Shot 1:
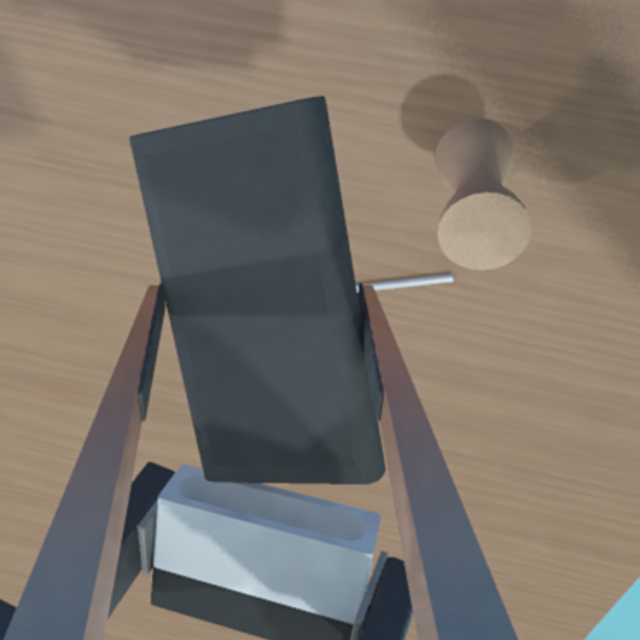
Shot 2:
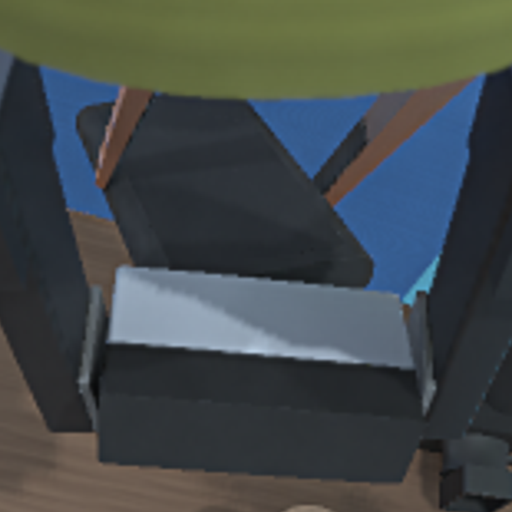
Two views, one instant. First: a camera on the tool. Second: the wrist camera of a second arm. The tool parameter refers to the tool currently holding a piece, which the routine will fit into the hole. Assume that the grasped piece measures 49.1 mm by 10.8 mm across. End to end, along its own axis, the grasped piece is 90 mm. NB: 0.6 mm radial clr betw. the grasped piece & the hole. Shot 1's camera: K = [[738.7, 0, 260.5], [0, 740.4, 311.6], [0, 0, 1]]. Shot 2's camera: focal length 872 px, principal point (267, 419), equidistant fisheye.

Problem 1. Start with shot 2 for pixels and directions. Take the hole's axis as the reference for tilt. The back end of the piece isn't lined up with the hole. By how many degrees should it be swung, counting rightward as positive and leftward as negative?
+19°
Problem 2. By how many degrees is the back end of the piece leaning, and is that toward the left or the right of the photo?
19°, toward the left.
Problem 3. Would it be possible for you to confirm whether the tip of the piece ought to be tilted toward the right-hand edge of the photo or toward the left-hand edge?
It ought to be tilted toward the left-hand edge.
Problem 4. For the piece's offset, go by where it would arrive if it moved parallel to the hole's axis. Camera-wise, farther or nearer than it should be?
Farther
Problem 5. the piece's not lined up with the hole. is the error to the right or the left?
to the right
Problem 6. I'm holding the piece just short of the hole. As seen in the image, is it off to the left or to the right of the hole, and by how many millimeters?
To the right, 4 mm
